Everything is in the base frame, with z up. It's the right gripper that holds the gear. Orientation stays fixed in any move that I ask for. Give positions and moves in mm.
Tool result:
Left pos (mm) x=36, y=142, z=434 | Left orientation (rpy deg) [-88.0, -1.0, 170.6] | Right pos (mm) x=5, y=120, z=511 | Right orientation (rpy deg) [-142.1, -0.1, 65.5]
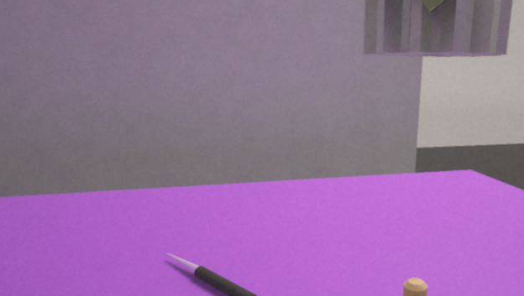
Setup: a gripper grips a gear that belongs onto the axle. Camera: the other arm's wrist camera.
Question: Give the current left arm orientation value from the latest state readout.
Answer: [-88.0, -1.0, 170.6]
